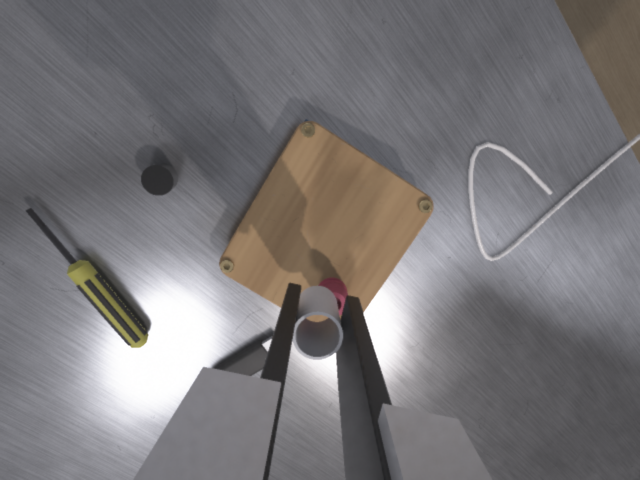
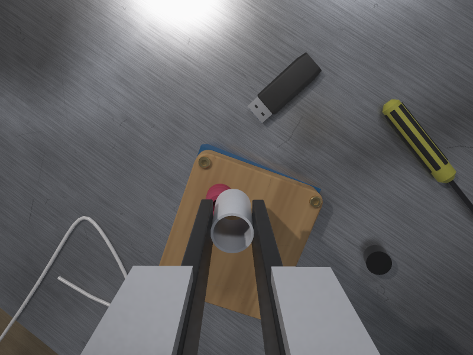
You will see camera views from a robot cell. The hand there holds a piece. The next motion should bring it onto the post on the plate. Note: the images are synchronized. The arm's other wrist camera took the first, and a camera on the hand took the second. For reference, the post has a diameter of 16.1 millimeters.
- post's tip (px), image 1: (333, 304)
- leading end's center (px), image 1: (316, 305)
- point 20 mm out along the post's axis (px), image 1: (334, 321)
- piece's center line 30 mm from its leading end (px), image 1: (317, 330)
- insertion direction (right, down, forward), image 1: [0.00, -0.18, 0.98]
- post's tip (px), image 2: (218, 206)
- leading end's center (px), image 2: (233, 205)
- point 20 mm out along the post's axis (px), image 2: (217, 218)
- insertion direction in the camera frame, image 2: [-0.01, -0.22, 0.98]
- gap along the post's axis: 2.0 mm
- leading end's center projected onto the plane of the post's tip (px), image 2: (233, 204)
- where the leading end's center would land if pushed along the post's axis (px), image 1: (317, 303)

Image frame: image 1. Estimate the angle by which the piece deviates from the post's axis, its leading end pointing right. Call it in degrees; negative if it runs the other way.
-1

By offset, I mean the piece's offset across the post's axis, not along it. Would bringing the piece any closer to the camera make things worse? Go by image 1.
Yes

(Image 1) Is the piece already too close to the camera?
Yes
